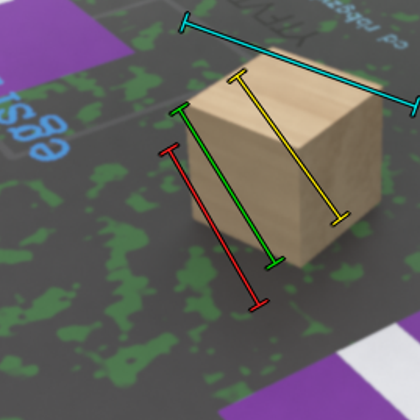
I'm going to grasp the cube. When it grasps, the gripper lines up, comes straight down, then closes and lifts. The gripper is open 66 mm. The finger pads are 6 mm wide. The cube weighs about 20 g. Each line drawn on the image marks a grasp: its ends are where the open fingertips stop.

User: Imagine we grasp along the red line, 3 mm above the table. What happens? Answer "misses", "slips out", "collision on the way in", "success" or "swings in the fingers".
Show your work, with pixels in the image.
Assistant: Open fingertips: (168, 149) and (258, 305)
Way in: clear.
The fingers overlap it by 29 mm from their tips.
They meet a corner or a slope.
That's too steep for friction to hold.
Answer: slips out
